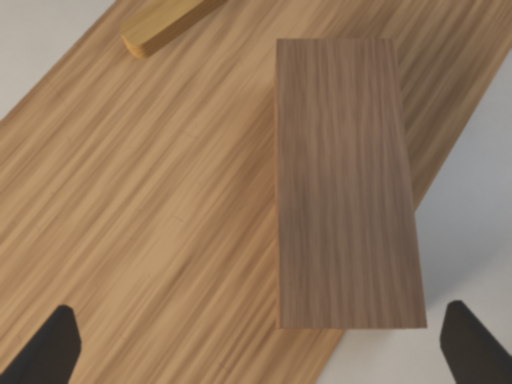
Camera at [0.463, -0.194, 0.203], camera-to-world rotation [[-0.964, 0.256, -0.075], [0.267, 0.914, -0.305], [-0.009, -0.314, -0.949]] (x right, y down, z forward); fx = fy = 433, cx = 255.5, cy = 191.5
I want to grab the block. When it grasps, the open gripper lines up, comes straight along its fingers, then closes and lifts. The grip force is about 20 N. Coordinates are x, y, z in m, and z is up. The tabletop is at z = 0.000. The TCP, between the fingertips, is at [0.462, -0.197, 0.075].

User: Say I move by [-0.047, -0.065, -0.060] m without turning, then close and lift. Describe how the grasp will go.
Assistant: It's held firmly, and lifts cleanly.
